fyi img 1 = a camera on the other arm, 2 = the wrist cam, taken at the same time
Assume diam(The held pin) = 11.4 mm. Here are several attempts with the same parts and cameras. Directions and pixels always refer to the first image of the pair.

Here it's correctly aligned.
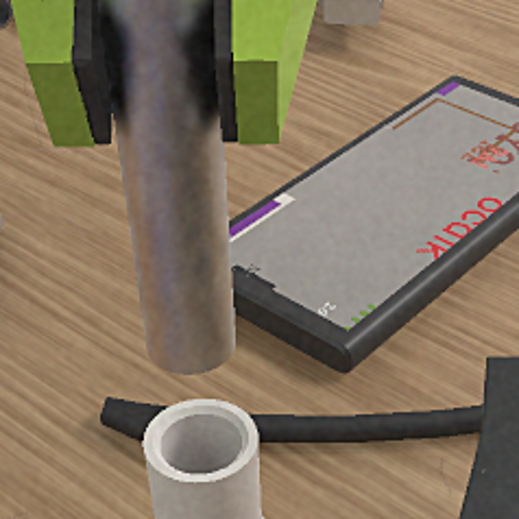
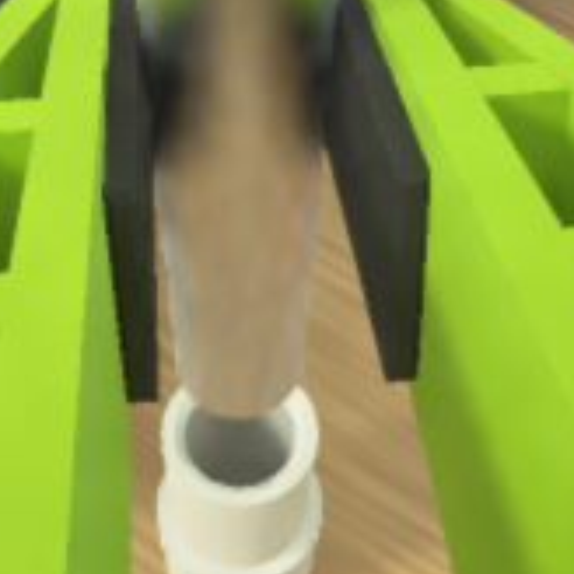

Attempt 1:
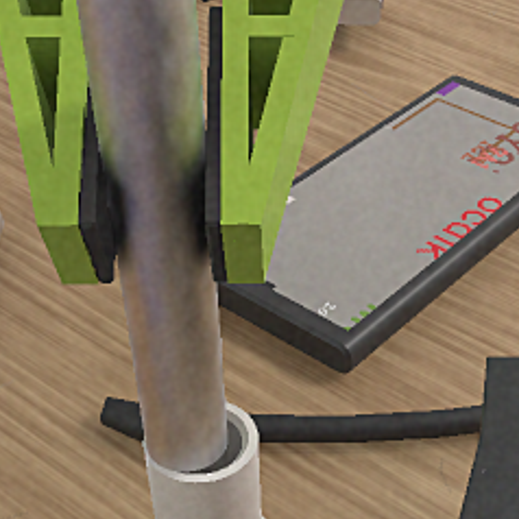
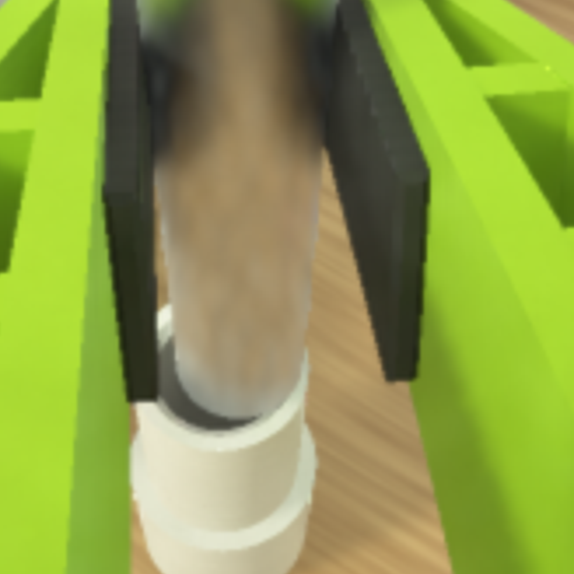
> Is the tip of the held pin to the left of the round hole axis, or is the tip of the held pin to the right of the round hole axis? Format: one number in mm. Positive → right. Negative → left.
-1.9

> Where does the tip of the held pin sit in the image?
(187, 441)

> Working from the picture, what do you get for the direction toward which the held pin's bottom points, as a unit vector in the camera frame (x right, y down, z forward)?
[-0.01, 0.70, 0.72]

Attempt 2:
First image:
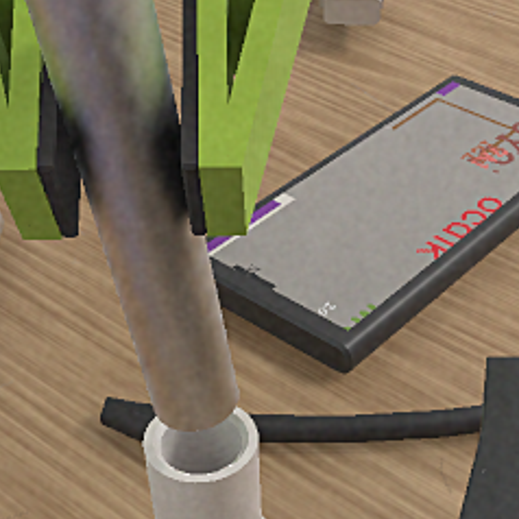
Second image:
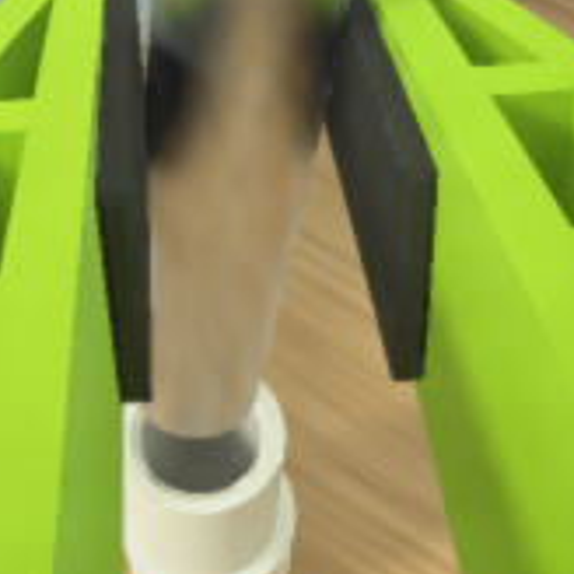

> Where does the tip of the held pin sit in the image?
(196, 398)

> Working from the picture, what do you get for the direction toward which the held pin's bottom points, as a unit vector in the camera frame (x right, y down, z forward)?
[0.09, 0.65, 0.75]

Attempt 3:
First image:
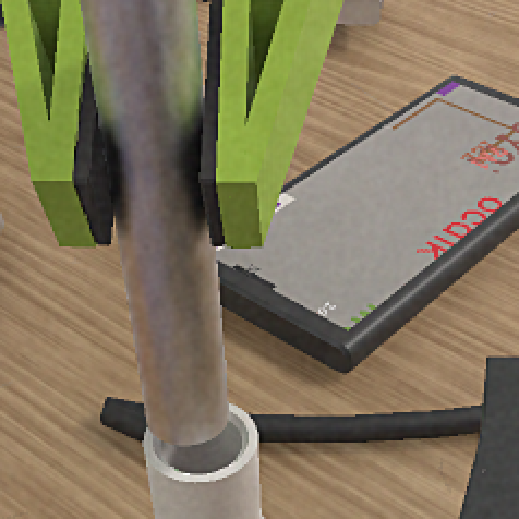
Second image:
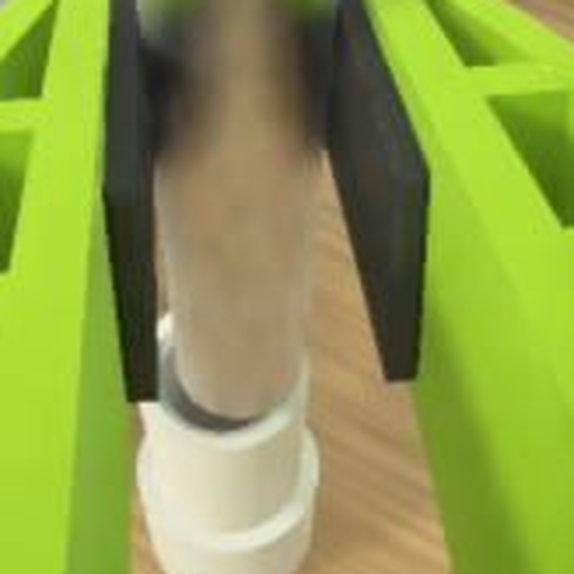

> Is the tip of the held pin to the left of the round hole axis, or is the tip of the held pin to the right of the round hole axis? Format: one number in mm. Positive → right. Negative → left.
-1.4

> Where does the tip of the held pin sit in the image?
(188, 416)

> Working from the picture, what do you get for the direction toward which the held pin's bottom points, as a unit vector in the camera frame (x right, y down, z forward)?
[0.00, 0.71, 0.70]

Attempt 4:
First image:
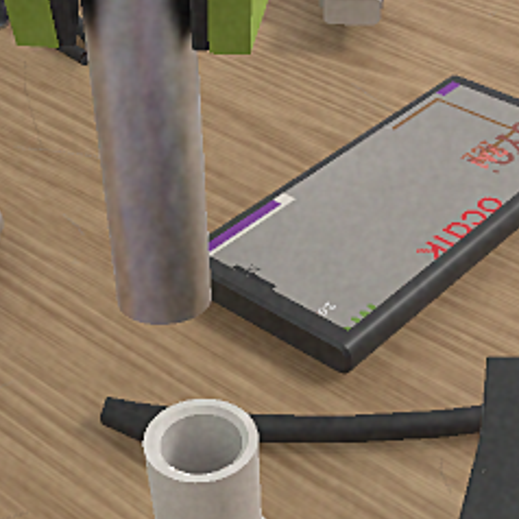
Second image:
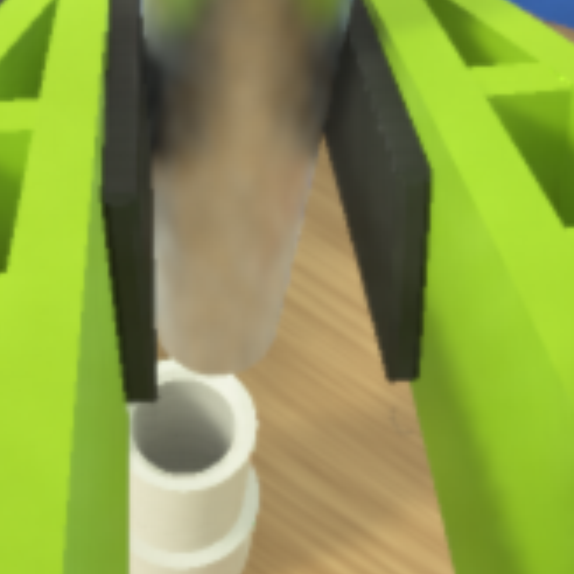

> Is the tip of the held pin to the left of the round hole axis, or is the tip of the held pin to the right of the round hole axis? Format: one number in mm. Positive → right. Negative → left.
-2.7

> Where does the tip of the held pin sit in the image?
(164, 299)

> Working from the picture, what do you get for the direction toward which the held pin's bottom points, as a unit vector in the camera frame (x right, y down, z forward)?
[-0.02, 0.78, 0.62]
